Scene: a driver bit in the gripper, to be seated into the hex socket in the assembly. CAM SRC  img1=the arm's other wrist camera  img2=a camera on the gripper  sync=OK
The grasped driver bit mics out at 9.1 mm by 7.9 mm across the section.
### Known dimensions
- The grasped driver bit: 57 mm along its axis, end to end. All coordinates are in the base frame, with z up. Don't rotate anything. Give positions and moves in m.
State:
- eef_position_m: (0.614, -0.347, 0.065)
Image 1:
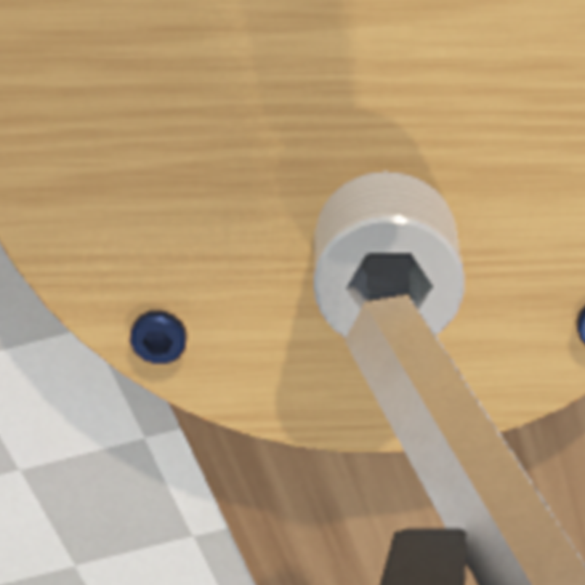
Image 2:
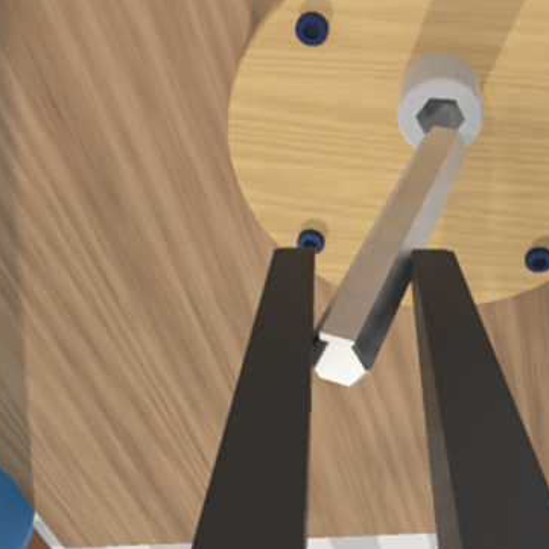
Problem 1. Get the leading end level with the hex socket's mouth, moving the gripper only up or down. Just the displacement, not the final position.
(0.000, 0.000, -0.010)
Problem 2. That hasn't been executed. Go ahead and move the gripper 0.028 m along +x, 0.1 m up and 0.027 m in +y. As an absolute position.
(0.642, -0.320, 0.165)
